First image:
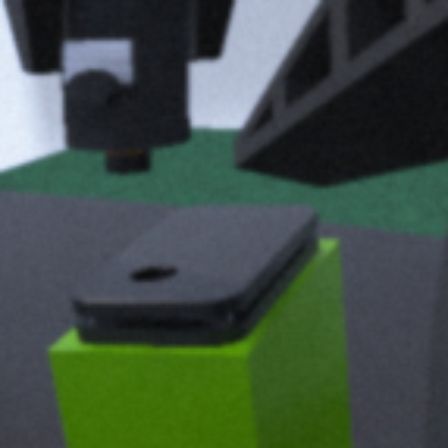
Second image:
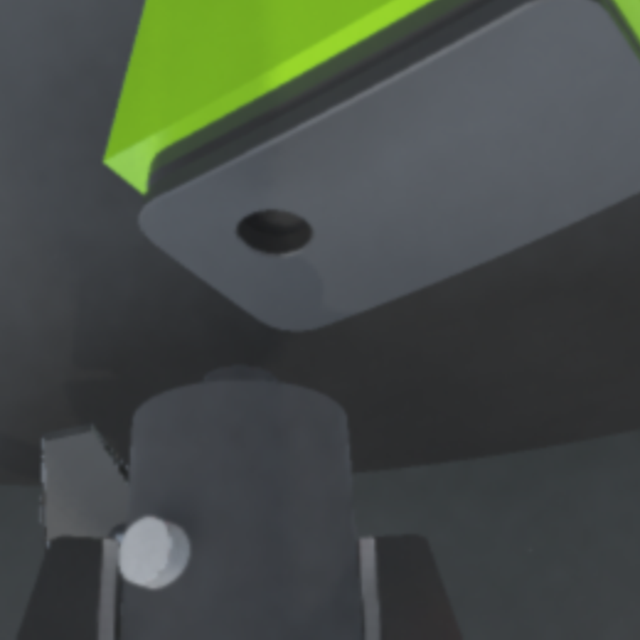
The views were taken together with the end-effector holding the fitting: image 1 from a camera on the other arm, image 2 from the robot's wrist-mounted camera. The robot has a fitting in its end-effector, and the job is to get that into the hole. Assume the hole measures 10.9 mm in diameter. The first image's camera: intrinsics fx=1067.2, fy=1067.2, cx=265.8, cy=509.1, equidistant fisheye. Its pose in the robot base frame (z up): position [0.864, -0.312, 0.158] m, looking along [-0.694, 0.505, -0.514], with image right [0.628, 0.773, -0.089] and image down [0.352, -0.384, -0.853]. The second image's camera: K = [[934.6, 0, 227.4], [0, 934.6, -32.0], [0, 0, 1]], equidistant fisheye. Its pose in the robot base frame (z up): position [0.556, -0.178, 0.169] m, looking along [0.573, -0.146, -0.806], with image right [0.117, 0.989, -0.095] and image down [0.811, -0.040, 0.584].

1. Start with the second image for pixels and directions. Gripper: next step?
Tilt the fitting's rear end 5° to the left, pivoting on its leading end. Shift the fitting 3.0 mm to the right and 0.9 mm nearer to the camera. Then slide it straight in.
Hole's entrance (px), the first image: (153, 273)
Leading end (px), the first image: (128, 170)
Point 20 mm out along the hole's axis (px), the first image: (142, 188)
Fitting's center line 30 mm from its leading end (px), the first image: (124, 34)
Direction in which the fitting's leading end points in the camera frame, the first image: [0.00, 0.87, 0.49]
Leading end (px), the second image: (239, 382)
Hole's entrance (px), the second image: (274, 234)
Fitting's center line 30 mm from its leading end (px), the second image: (241, 600)
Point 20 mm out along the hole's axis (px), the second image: (265, 349)
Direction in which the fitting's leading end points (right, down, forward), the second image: [0.00, -0.61, 0.80]
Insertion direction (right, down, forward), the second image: [0.10, -0.58, 0.81]
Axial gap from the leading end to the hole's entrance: 25.0 mm
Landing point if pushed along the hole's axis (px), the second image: (254, 236)
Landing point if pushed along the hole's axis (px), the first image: (143, 277)
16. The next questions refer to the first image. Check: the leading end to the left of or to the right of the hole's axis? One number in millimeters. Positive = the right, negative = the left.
-2.4
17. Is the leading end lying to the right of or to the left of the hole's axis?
Left
